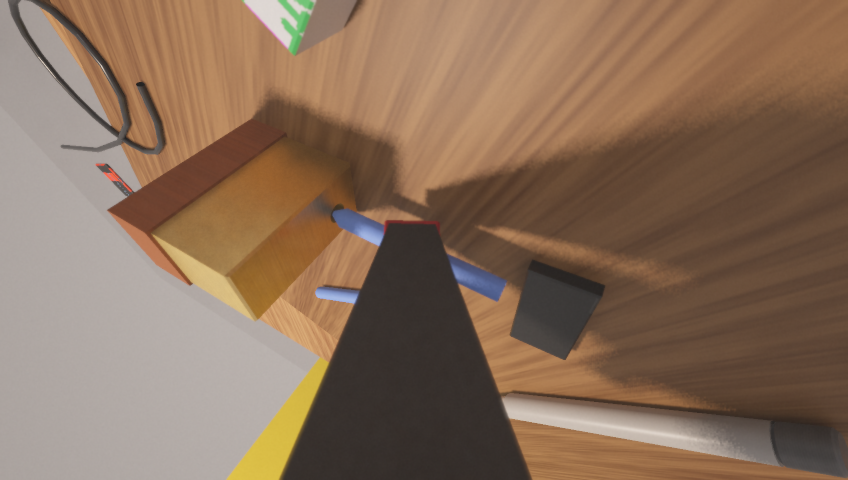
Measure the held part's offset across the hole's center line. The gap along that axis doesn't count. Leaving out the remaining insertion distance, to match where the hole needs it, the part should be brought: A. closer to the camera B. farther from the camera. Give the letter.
B
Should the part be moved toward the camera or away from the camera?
away from the camera
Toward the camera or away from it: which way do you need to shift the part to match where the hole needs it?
Away
